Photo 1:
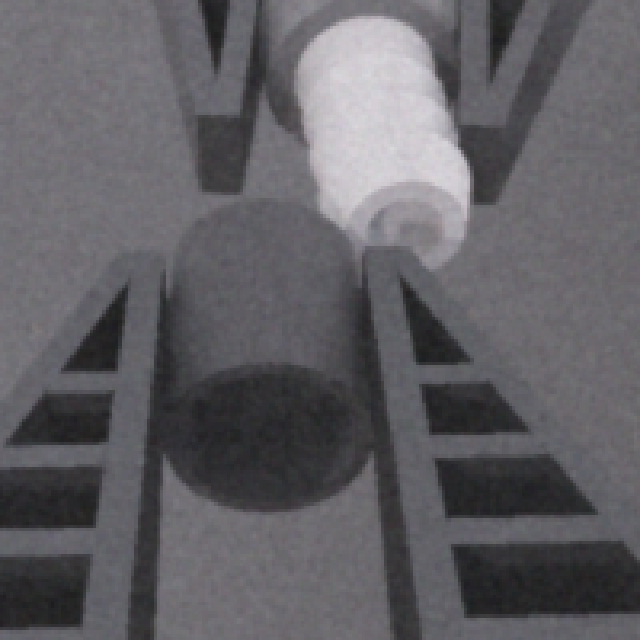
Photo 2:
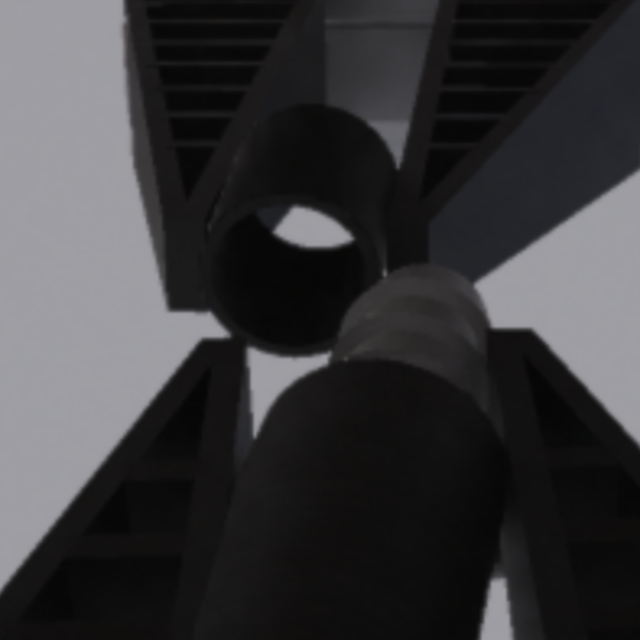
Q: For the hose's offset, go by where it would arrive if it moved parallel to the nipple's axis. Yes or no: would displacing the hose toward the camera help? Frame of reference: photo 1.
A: Yes

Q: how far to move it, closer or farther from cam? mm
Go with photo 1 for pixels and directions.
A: closer, 0.8 mm

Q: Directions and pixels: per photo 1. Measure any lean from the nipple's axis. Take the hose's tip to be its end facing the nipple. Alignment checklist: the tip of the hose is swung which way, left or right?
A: right

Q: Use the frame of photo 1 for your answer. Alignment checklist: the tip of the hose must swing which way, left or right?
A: left

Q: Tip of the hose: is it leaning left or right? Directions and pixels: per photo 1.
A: Right.

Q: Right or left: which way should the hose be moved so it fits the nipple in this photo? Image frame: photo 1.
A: right

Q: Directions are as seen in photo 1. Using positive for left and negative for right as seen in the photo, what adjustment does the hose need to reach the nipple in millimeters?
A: -15.5 mm

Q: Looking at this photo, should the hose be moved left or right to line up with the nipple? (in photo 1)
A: It should be moved right.
